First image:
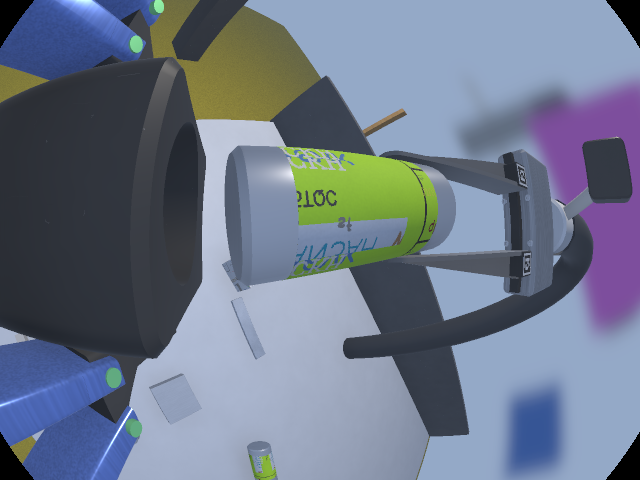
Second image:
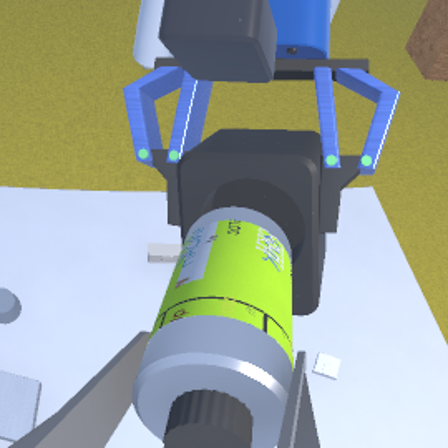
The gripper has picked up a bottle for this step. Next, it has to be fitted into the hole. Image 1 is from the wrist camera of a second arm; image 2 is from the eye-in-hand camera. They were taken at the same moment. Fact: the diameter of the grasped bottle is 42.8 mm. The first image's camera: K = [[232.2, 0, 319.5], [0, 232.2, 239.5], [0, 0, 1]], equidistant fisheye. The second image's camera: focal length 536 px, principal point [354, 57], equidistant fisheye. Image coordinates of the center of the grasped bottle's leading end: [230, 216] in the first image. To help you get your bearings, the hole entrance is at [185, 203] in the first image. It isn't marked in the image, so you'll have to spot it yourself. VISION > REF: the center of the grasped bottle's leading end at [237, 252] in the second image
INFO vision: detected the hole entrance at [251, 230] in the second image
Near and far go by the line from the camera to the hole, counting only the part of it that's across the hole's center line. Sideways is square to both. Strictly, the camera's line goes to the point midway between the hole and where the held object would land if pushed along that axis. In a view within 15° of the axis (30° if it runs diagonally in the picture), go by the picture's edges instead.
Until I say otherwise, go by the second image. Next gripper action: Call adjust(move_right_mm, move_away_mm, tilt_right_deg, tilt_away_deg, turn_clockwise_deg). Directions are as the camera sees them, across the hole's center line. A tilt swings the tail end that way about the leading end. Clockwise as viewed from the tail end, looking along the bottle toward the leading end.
adjust(0.7, -5.7, -9, -3, 0)
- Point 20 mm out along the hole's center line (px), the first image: [253, 205]
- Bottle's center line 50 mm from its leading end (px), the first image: [362, 209]
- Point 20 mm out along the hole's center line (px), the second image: [242, 248]
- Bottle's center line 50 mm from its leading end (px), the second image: [225, 328]
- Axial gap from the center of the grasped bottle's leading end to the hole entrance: 0.0135 m
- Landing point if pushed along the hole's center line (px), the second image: [244, 240]
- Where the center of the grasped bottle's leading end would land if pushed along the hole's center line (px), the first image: [188, 216]
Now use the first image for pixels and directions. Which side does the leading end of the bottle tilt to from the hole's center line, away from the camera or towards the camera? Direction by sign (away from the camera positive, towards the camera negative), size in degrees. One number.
-7
